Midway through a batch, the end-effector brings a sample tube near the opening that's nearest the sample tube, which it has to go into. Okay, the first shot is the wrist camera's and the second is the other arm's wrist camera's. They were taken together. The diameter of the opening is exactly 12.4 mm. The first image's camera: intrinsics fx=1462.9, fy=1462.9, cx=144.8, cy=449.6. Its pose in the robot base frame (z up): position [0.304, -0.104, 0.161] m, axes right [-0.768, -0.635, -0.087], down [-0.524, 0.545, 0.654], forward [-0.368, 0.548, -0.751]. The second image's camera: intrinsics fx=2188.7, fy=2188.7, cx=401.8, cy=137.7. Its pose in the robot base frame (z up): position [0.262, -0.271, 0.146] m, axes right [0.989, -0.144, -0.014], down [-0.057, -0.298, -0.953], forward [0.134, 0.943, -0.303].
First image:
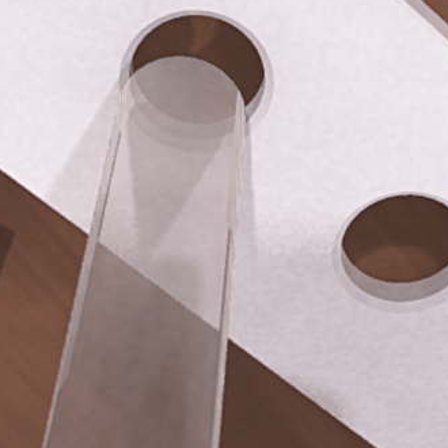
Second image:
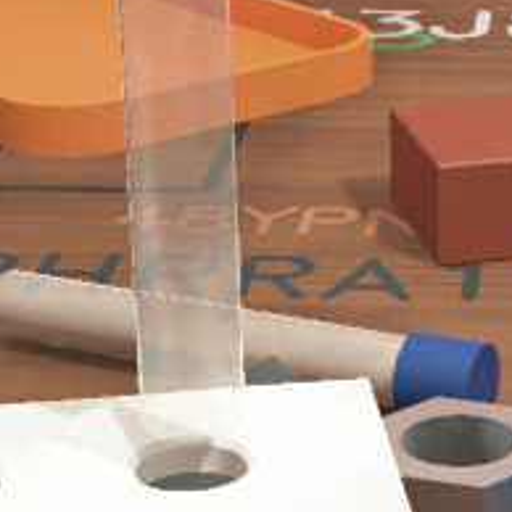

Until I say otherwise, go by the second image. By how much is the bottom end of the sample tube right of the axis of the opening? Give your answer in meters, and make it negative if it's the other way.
0.0005

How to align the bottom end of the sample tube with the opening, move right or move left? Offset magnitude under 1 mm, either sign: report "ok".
ok

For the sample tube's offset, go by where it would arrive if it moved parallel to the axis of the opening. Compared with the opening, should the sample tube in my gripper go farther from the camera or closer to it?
It should go closer to the camera.

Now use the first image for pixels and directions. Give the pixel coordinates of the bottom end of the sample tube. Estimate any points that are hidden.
[181, 110]

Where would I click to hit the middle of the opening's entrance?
[196, 83]

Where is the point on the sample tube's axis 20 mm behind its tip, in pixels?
[163, 234]

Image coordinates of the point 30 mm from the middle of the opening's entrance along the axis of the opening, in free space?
[171, 270]

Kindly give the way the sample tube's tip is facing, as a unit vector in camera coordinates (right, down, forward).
[0.09, -0.66, 0.75]

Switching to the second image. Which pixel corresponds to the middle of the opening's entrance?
[191, 463]

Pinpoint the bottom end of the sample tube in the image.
[193, 422]

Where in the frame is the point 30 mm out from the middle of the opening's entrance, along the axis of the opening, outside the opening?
[178, 204]

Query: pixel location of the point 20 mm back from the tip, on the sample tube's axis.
[185, 250]

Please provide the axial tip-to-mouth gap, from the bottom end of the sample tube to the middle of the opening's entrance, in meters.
0.0043

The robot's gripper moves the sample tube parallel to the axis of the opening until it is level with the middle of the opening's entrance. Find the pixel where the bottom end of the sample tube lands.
[195, 459]

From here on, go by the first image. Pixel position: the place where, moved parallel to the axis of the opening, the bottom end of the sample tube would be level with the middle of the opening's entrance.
[185, 87]
